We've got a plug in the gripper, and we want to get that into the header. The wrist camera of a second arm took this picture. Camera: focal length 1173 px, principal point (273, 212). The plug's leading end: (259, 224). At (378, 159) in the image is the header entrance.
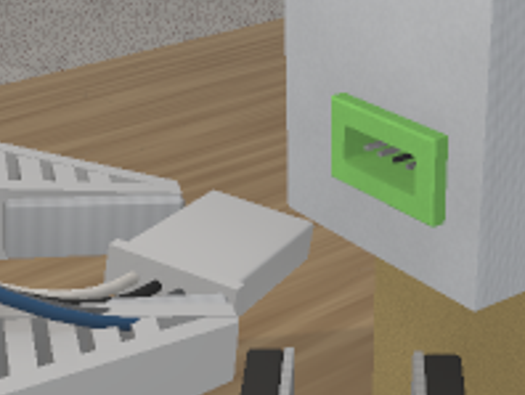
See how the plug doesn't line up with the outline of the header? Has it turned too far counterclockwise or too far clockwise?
clockwise

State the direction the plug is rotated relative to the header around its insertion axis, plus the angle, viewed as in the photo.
clockwise, 7°

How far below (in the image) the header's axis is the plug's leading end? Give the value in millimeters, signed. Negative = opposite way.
3.6

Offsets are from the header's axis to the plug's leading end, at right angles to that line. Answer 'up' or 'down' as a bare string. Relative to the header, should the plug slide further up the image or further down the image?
up

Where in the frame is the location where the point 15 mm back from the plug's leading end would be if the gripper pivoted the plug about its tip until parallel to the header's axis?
(160, 255)

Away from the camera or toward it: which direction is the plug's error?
Away from the camera.

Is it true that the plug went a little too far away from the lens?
Yes

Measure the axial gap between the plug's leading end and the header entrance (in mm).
20.1

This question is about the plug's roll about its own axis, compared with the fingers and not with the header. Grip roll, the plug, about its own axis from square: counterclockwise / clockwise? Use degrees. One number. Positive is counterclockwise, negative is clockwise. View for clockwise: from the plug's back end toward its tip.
3

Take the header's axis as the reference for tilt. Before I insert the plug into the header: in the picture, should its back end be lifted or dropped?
Lifted

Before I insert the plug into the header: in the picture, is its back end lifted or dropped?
Dropped

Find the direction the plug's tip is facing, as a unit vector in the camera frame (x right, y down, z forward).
[0.41, -0.29, 0.87]

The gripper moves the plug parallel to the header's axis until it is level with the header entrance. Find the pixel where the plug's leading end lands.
(377, 186)

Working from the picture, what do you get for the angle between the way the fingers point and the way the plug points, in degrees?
50

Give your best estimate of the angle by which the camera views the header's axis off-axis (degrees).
54

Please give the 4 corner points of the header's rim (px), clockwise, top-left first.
(344, 124), (415, 156), (414, 197), (343, 162)

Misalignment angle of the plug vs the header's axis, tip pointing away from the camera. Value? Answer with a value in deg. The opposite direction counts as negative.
31
